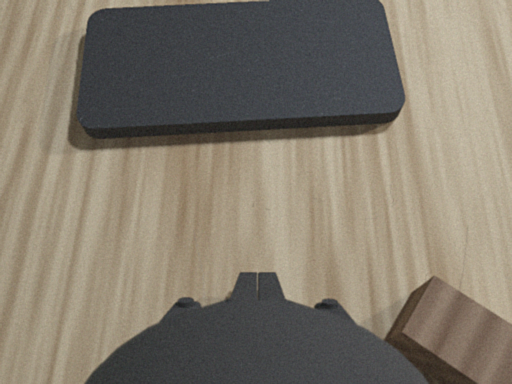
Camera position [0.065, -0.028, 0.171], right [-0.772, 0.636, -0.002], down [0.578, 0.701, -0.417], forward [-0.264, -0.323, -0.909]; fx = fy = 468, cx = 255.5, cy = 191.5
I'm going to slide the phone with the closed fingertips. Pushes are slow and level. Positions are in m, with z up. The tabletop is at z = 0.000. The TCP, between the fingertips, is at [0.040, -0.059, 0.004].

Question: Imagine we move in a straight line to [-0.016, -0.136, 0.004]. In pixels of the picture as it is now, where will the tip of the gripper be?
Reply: [242, 73]

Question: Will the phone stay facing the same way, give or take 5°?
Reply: Yes

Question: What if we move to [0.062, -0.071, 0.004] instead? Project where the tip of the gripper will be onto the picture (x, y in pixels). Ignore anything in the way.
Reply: [186, 300]
